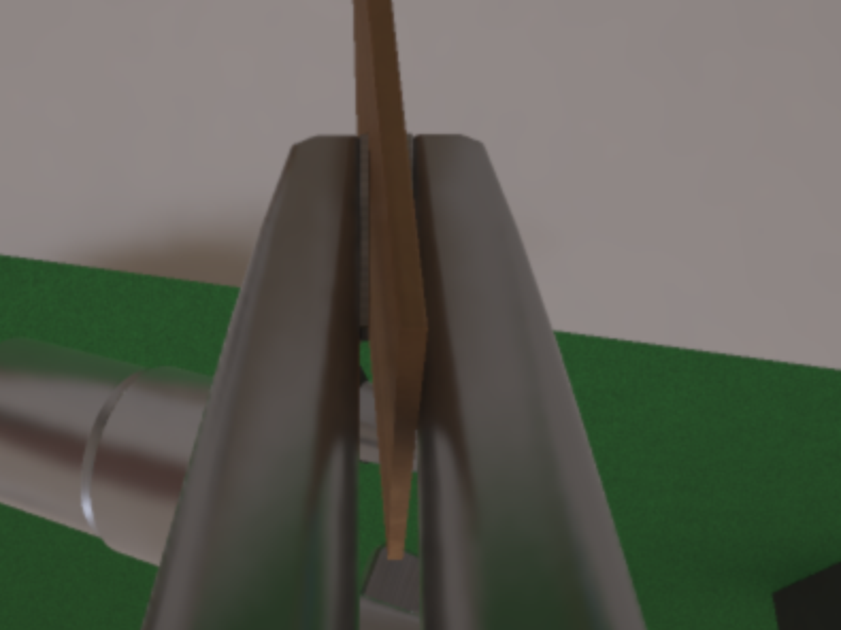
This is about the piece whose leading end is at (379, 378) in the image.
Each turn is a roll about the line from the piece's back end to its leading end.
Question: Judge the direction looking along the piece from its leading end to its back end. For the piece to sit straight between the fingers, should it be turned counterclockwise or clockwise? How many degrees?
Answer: 5 degrees counterclockwise
